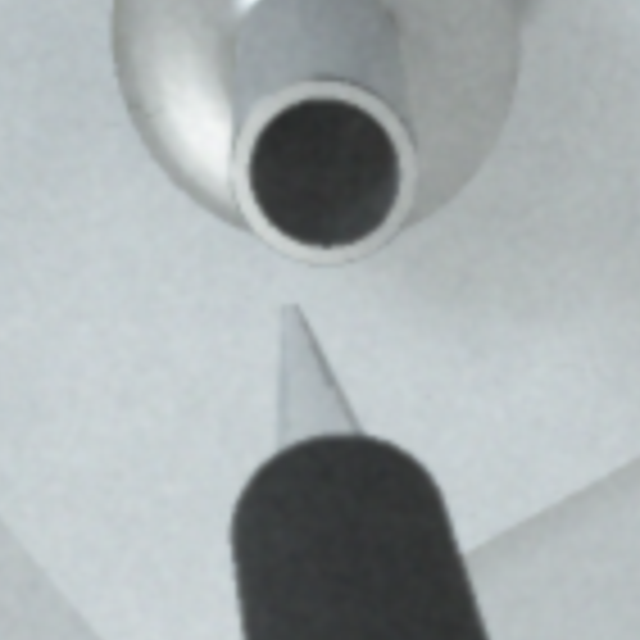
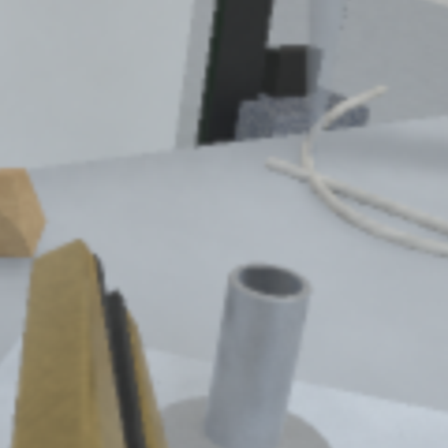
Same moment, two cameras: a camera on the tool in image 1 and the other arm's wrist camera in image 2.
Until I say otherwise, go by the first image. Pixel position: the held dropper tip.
(291, 313)
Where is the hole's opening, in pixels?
(324, 174)
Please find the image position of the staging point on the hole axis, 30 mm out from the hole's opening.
(330, 287)
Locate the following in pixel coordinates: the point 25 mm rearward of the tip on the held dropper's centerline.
(319, 438)
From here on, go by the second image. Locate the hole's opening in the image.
(270, 280)
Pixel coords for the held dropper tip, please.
(312, 158)
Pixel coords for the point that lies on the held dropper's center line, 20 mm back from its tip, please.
(321, 65)
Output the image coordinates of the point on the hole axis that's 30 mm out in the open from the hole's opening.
(292, 154)
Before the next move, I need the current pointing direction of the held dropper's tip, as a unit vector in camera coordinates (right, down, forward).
[-0.06, 0.94, 0.33]
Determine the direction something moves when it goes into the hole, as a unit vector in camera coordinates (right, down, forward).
[-0.11, 0.92, 0.38]
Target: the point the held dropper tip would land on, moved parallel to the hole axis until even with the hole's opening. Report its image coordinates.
(288, 284)
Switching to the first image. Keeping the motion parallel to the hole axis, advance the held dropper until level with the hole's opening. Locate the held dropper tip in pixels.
(290, 198)
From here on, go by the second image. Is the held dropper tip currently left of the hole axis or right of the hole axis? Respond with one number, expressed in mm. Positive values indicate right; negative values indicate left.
+4.2
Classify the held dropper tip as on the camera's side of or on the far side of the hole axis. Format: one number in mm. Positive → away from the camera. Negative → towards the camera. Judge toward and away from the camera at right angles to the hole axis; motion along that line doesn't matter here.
0.0
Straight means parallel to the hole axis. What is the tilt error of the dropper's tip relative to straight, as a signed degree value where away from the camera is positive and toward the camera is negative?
-3°
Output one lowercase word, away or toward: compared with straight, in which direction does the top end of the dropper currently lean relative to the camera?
away
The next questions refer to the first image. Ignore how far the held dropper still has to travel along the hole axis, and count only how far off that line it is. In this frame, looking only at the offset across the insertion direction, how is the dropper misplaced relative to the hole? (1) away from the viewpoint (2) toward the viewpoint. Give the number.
1
